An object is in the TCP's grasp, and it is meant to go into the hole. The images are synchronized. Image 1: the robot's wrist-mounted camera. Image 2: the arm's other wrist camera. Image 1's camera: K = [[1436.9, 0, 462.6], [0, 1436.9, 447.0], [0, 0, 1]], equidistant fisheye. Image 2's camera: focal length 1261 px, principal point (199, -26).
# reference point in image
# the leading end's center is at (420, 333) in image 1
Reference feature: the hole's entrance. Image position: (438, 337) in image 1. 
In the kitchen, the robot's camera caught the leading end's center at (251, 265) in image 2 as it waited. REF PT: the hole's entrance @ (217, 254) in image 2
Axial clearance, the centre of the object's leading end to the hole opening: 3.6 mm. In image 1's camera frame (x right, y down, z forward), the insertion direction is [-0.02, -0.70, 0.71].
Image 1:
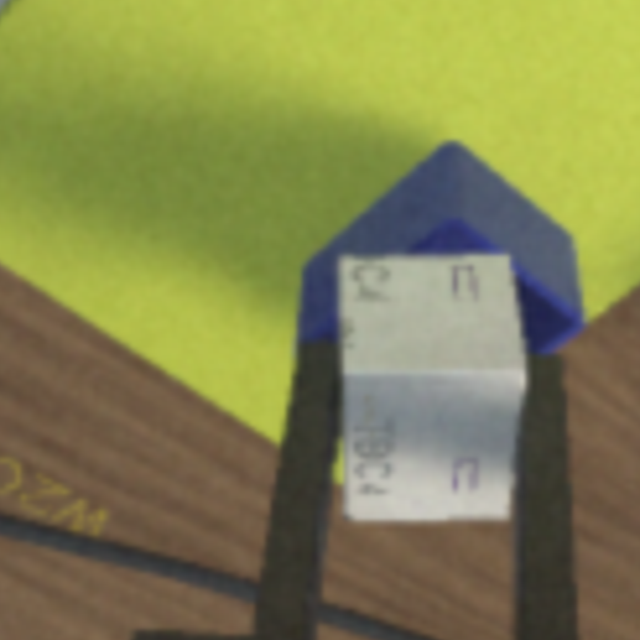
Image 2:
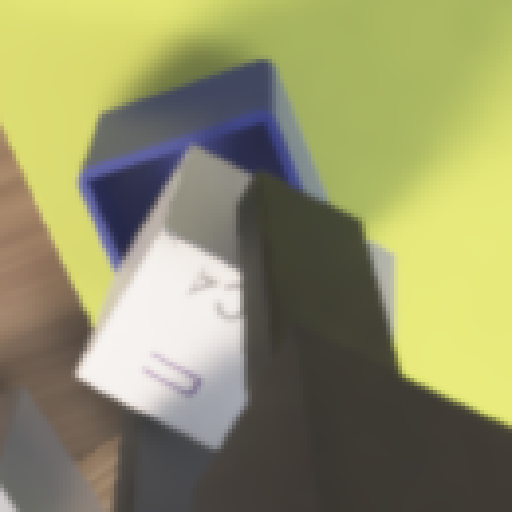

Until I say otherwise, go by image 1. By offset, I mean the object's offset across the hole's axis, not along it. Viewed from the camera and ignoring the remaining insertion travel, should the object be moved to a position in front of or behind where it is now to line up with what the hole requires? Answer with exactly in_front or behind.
behind
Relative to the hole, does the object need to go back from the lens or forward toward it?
Back from the lens, 4 mm.
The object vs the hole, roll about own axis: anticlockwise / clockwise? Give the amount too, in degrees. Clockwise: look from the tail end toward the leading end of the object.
anticlockwise, 42°
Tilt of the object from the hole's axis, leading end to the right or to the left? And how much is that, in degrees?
left, 4°
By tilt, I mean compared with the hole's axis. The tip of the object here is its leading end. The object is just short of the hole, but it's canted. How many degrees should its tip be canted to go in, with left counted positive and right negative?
-4°
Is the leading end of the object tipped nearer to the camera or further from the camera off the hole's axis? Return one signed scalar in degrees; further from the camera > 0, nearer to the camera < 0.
-4
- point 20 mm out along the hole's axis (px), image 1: (439, 436)
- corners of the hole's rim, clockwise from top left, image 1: (301, 352), (453, 225), (577, 323), (425, 436)
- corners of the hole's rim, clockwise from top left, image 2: (85, 180), (264, 120), (346, 327), (172, 379)
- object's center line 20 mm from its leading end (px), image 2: (233, 358)
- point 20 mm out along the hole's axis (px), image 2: (210, 340)
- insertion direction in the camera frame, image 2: [0.05, -0.28, 0.96]
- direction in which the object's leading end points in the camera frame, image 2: [0.14, -0.30, 0.94]
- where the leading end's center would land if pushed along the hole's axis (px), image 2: (252, 251)
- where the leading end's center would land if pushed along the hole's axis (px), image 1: (420, 316)
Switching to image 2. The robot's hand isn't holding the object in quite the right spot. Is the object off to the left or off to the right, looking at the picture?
It's off to the right.
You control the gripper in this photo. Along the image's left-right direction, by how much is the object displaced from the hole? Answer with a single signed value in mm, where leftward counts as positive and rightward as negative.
-4 mm
